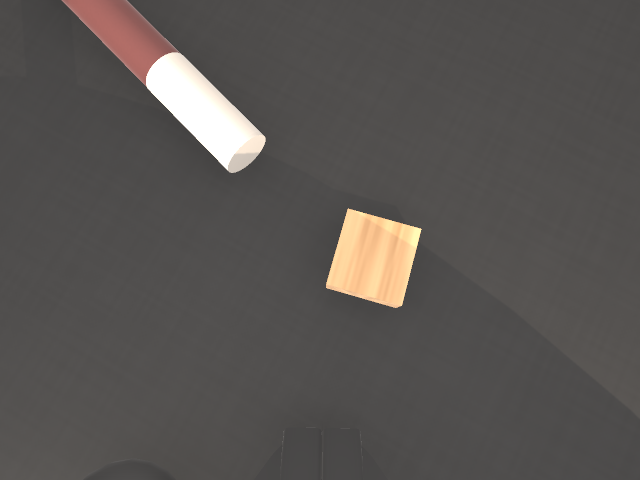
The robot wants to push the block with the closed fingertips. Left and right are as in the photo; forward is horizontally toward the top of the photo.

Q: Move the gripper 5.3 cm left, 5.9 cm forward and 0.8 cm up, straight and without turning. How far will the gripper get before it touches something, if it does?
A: All the way

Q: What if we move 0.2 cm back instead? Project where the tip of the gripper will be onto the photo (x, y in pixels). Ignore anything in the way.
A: (321, 451)
